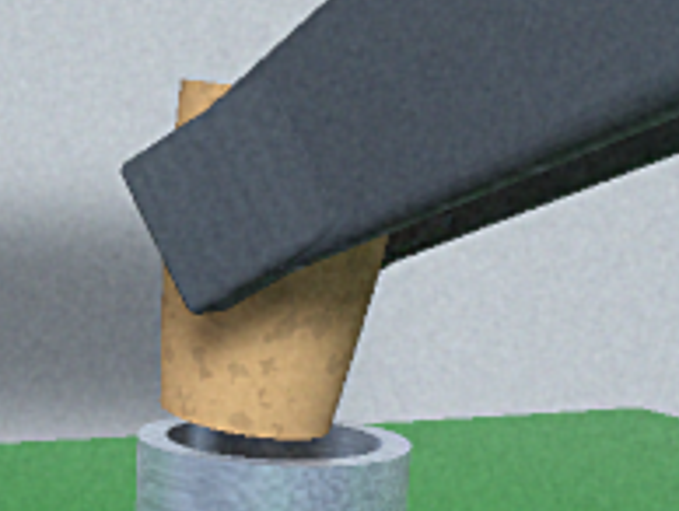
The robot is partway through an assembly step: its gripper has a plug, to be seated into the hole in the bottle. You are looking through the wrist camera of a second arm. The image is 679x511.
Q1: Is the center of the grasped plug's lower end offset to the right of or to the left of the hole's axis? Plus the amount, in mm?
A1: 3.7 mm left

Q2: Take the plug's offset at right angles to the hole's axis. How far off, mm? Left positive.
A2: 3.7 mm

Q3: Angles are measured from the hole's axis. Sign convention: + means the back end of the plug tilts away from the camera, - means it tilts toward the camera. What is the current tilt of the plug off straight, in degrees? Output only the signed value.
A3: -2

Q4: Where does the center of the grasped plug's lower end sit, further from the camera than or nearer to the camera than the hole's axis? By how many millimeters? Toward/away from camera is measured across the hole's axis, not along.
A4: Can't tell exactly from this view: somewhere between 6.0 mm nearer and 4.0 mm further. A closer look or another angle would help.

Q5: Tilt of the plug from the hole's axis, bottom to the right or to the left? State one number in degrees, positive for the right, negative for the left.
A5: -7

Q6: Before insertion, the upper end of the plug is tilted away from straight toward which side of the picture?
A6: Right
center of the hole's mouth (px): (274, 437)
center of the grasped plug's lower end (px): (245, 415)
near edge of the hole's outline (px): (274, 459)
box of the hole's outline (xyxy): [165, 417, 382, 460]
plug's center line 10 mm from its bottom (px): (258, 334)
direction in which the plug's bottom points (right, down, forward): [-0.15, 0.97, 0.18]
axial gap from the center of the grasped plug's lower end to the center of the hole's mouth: 2.7 mm
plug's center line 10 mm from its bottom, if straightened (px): (248, 333)
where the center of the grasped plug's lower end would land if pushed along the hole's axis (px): (244, 436)
